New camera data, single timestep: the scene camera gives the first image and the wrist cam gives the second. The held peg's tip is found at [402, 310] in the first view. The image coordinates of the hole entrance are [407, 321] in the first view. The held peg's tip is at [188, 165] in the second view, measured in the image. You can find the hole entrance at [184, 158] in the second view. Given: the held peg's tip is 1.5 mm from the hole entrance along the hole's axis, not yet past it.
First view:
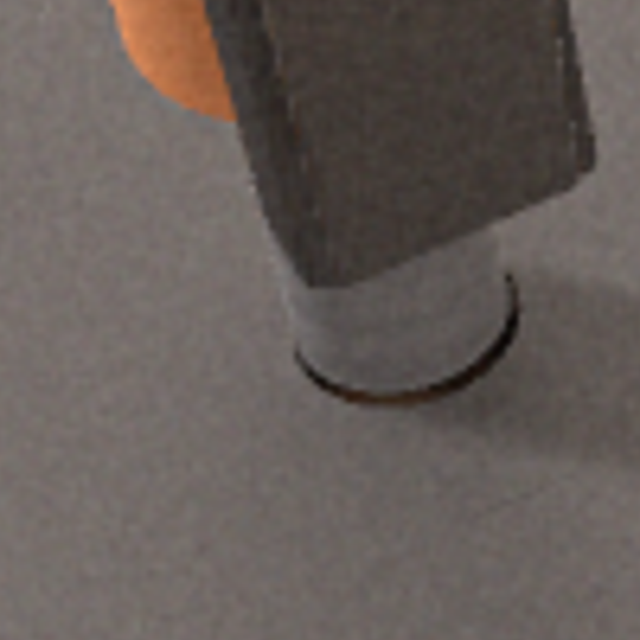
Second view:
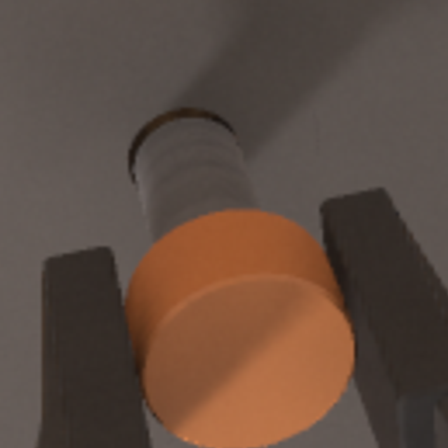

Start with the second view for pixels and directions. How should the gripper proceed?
It's lined up and straight, so push it straight in.
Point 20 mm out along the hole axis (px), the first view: [357, 110]
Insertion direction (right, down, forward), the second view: [-0.01, -0.53, 0.85]
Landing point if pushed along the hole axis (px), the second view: [186, 159]
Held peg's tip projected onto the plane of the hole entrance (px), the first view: [405, 325]
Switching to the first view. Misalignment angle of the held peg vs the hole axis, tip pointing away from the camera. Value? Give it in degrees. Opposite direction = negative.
0
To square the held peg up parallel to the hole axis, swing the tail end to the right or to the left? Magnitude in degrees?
0 degrees
